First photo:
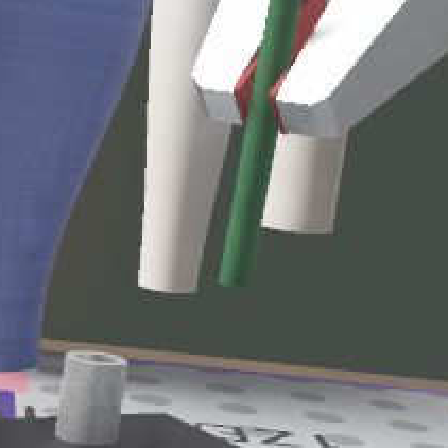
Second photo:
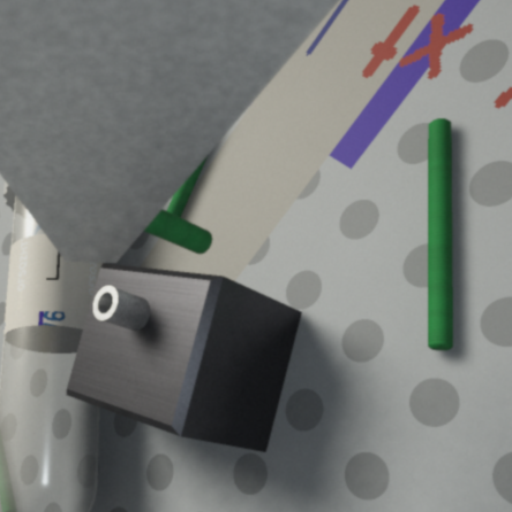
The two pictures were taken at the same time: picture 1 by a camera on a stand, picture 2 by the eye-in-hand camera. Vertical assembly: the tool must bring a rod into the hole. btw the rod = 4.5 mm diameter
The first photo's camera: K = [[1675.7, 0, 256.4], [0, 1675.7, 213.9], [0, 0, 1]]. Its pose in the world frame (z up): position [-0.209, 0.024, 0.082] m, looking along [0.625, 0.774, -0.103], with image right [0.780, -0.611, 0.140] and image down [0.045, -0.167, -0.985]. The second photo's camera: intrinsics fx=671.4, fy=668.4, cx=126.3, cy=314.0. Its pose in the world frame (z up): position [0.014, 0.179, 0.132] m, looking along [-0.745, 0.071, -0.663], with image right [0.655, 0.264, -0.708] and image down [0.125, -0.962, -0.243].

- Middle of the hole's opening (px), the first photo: (96, 358)
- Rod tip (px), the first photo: (233, 288)
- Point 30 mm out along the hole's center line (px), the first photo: (129, 114)
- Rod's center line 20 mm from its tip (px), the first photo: (259, 146)
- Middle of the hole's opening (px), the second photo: (105, 302)
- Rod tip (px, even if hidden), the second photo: (204, 242)
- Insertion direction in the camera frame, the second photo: [0.71, 0.24, 0.66]
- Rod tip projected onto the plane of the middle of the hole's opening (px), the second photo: (227, 254)
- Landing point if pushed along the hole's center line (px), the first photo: (227, 335)
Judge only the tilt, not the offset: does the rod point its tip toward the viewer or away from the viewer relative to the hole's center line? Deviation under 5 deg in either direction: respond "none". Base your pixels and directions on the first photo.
none
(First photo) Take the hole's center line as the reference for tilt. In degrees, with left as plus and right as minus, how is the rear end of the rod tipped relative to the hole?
-2°
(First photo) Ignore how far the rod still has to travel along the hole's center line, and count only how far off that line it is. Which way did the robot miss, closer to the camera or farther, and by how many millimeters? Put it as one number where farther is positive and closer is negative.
+28 mm
